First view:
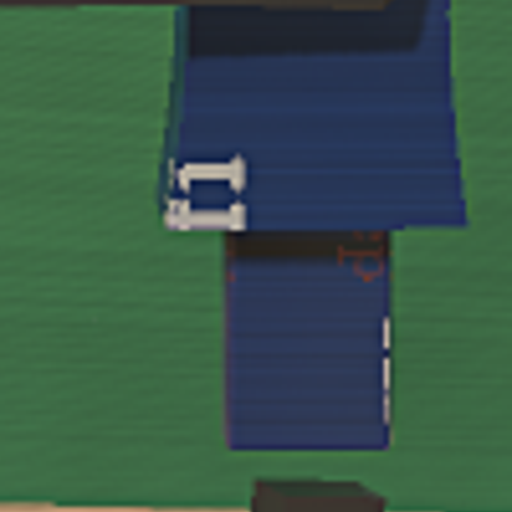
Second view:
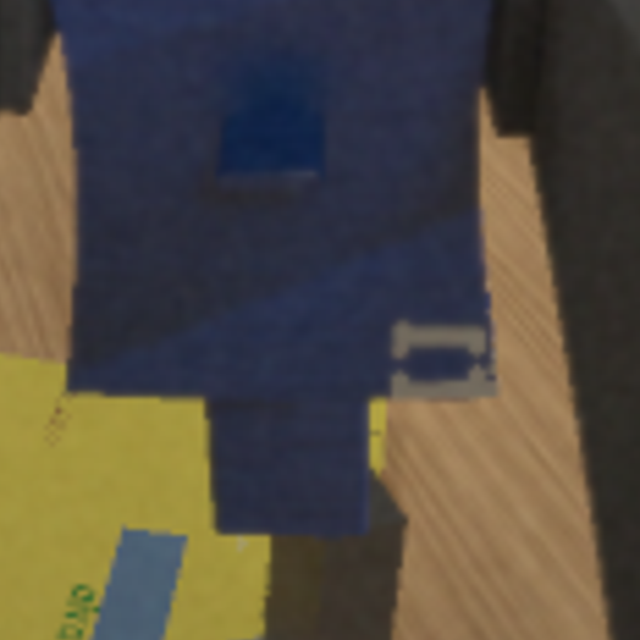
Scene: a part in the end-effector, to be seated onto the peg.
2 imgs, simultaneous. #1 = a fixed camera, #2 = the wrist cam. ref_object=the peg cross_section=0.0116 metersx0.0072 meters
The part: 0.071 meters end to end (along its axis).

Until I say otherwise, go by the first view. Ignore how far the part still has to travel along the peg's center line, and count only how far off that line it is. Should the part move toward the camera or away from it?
toward
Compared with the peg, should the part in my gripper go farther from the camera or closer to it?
It should go closer to the camera.
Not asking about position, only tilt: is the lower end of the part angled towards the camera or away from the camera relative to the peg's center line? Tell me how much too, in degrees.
3° towards
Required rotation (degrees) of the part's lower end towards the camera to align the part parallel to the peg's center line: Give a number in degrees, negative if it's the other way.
-3
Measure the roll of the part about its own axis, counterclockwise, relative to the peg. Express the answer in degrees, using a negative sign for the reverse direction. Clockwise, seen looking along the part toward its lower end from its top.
-23
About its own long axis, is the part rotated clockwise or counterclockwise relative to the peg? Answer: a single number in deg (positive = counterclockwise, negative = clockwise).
-23
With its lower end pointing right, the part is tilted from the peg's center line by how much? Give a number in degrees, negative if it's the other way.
+7
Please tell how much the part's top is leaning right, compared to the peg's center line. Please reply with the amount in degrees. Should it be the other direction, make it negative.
-7
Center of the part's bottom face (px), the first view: (305, 442)
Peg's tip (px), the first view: (320, 488)
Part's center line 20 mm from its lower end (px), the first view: (306, 249)
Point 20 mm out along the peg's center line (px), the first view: (346, 297)
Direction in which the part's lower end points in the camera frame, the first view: [0.00, 0.99, 0.17]
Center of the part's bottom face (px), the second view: (294, 467)
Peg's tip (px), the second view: (340, 487)
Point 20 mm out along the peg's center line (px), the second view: (357, 309)
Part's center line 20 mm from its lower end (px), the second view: (290, 301)
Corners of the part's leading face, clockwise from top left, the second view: (226, 399), (369, 400), (368, 538), (211, 536)
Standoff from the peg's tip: 4 mm
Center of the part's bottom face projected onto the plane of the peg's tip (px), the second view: (291, 498)
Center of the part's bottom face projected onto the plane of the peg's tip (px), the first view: (300, 477)
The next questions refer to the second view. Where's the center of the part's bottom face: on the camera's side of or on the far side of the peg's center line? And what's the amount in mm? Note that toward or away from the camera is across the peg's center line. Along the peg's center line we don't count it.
2 mm to the camera's side
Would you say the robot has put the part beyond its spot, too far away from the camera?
No
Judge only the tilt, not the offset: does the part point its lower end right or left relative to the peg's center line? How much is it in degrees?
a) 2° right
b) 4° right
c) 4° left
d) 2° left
b
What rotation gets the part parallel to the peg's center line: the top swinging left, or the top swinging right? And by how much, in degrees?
4° right
